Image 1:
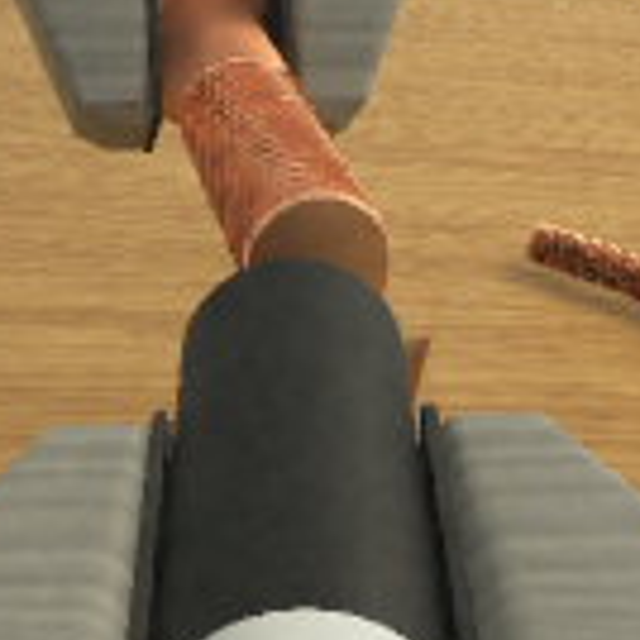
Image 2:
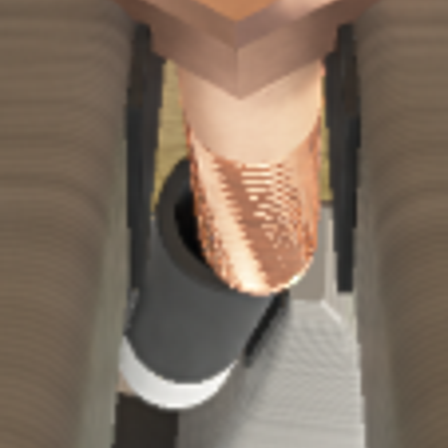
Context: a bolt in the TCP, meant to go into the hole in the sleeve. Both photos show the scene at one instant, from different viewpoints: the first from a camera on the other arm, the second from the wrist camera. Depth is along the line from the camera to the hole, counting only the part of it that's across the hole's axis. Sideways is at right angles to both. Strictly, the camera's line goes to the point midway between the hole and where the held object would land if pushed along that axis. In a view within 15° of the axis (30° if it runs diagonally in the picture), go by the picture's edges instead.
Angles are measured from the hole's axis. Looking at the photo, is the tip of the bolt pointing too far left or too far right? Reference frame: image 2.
It's pointing too far right.

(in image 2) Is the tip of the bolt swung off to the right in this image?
Yes.

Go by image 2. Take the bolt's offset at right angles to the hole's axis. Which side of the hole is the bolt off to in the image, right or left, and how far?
Right, 3.0 mm

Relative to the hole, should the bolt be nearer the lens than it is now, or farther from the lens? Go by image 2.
Farther

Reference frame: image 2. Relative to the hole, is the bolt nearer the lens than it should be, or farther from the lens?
Nearer
